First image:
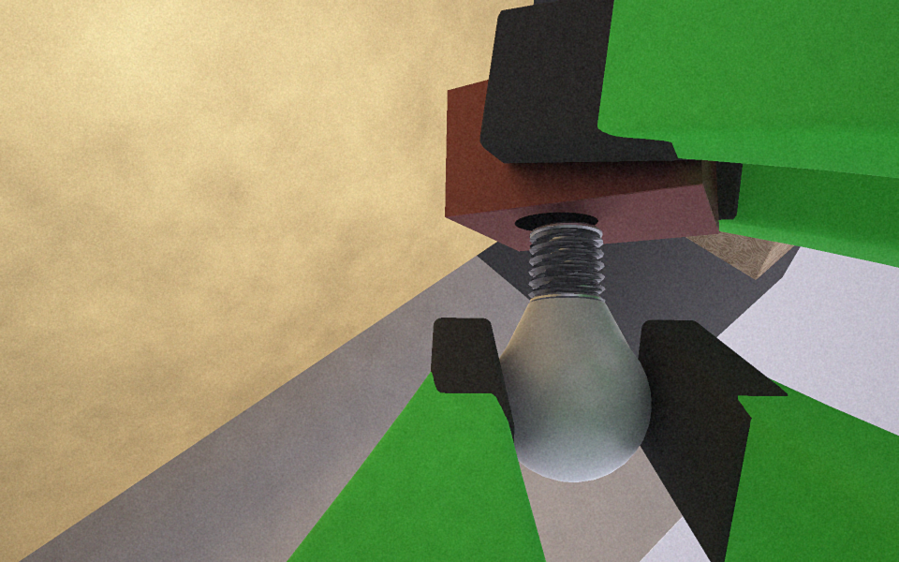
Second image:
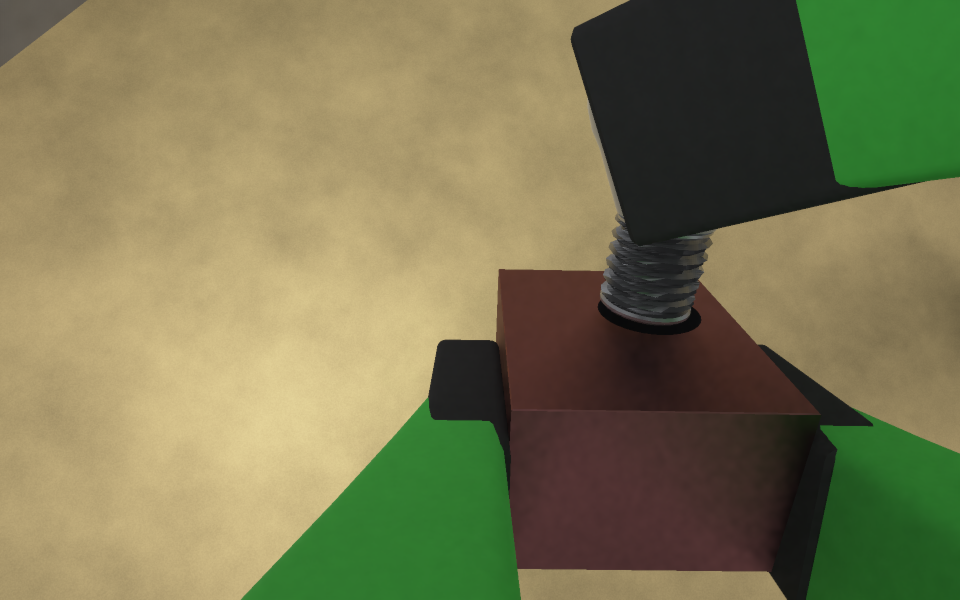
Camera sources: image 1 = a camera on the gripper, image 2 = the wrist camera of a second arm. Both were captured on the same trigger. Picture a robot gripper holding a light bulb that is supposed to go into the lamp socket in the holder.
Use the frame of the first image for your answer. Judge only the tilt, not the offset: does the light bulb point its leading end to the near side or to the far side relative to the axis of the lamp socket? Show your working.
If it were straight, the light bulb would be seen about 77° from end-on
It's seen about 72° from end-on
Its back end leans 77 - 72 = 5° to the near side, so its leading end points to the far side
=> Far side

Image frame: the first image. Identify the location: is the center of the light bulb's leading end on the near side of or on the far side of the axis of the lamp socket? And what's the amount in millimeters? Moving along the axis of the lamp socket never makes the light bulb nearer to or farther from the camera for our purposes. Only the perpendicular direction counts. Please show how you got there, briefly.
The first image: leading end at (565, 232), lamp socket at (555, 223)
The second image: leading end at (643, 305), lamp socket at (648, 311)
Let g be the gap along the axis, d the offset away from the first image's camera, and s the offset to the right in the first image
s ≈ 1.6 mm
In the first image it looks 1.6 mm out along the axis: 0.97 g + 0.24 d = 1.6
In the second image it looks -0.7 mm across the axis (right is positive): -1.0 d + 0.01 s = -0.7
Solving: g = 1.5 mm, d = 0.7 mm
=> Far side, 0.7 mm
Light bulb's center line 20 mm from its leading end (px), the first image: (567, 356)
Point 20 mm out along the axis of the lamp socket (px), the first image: (557, 347)
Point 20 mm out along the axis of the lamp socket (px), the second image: (672, 159)
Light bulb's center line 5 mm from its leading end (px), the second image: (652, 270)
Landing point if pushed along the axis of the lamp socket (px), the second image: (642, 315)
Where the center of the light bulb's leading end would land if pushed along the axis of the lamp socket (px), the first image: (565, 223)
